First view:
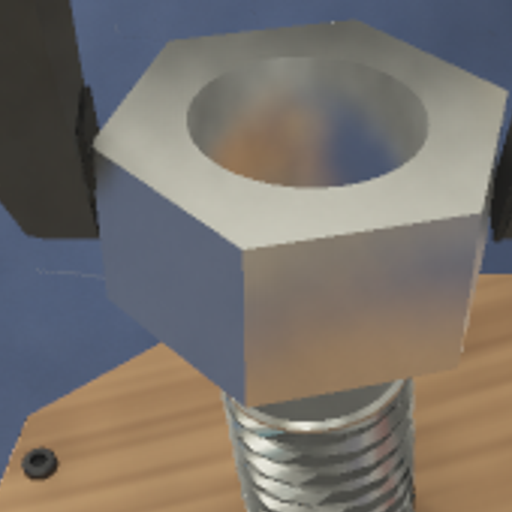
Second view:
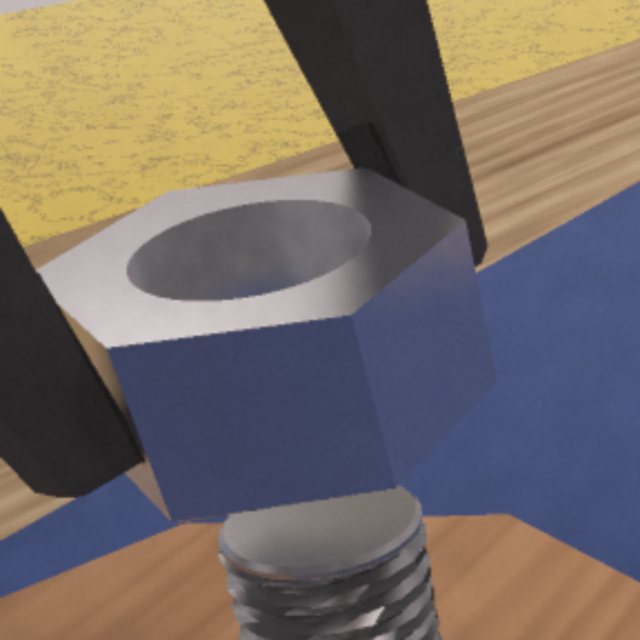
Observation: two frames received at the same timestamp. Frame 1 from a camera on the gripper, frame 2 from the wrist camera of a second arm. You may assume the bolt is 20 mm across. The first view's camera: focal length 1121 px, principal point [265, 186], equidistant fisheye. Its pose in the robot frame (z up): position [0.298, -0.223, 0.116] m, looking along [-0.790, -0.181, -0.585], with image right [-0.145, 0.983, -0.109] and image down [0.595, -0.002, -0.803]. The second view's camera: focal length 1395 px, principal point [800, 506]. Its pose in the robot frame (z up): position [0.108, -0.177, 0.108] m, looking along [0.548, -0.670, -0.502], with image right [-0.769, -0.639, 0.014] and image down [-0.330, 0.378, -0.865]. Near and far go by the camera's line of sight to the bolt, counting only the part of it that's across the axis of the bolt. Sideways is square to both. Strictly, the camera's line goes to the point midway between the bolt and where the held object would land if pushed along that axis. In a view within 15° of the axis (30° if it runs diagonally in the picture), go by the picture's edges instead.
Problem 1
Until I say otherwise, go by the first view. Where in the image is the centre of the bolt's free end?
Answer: [313, 354]
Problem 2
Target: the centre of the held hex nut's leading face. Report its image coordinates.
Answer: [304, 270]
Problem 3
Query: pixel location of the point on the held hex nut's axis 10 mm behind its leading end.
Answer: [306, 183]
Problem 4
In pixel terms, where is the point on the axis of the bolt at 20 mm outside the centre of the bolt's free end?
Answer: [295, 195]
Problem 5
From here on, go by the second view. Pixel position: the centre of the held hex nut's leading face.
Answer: [300, 412]
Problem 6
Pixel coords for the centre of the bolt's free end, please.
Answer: [321, 517]
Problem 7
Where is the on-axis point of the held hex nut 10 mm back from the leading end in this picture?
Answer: [272, 318]
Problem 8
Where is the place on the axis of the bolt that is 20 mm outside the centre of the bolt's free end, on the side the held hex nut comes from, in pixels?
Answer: [286, 329]
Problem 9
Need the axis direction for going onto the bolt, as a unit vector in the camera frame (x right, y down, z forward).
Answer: [-0.01, 0.86, 0.50]
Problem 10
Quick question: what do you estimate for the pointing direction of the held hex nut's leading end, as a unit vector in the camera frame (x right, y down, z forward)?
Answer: [0.04, 0.81, 0.58]
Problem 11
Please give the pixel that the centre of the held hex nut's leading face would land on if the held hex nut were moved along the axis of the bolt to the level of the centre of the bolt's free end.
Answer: [319, 517]
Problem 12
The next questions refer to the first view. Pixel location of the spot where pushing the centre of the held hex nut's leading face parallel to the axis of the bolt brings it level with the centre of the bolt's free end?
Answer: [313, 356]
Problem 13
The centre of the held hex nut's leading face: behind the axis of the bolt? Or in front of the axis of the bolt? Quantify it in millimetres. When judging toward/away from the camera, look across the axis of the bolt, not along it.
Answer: 0.2 mm in front
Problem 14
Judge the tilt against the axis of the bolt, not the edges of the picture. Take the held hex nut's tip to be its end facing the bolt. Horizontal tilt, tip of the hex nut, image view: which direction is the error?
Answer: Left
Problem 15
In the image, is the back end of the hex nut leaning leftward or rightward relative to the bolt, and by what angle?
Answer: Rightward, 6°
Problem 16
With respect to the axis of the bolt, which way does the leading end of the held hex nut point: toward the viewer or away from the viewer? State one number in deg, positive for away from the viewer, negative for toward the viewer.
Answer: 0
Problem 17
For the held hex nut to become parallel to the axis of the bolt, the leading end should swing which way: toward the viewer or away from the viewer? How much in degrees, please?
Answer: 0°
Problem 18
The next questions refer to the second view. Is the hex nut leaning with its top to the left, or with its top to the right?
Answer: Top to the left
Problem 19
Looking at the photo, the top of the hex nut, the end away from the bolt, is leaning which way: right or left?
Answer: left
